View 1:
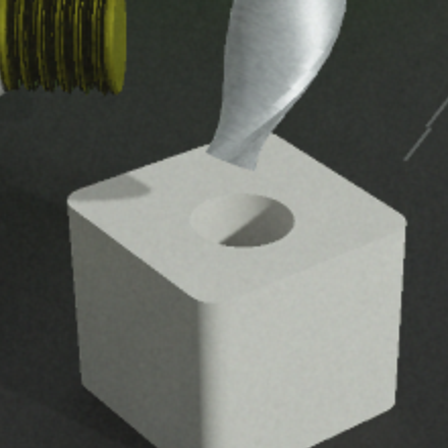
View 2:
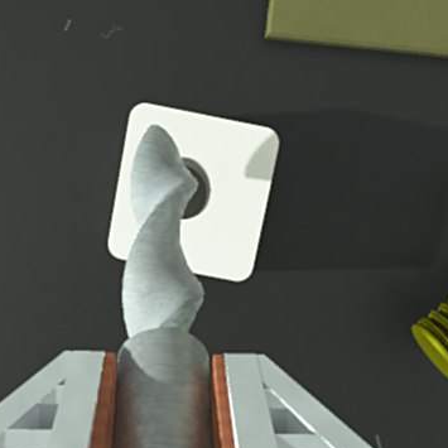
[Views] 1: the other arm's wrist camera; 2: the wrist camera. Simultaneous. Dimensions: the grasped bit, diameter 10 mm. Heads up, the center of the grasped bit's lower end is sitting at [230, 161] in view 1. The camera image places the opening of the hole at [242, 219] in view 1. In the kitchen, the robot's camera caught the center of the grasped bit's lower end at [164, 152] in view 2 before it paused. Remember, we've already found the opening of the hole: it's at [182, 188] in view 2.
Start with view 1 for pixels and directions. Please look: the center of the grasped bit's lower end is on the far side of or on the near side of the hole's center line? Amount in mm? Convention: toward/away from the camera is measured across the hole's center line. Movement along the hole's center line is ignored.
5.7 mm to the near side
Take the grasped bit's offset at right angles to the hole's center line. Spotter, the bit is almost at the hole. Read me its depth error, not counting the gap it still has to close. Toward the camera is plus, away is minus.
+5.7 mm
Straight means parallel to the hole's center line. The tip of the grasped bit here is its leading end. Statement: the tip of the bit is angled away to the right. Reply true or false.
false
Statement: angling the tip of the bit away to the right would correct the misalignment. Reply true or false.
true
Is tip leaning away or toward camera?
toward
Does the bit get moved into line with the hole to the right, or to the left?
right
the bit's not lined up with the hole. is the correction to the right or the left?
to the right
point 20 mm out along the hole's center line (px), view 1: [241, 27]
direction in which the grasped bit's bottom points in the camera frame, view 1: [-0.38, 0.90, 0.21]
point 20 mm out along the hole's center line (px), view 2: [185, 182]
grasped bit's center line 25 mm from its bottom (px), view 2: [163, 247]
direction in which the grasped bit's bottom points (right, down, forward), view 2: [0.00, -0.71, 0.70]
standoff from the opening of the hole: 9.6 mm
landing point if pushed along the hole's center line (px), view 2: [164, 157]
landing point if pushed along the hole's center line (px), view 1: [231, 250]
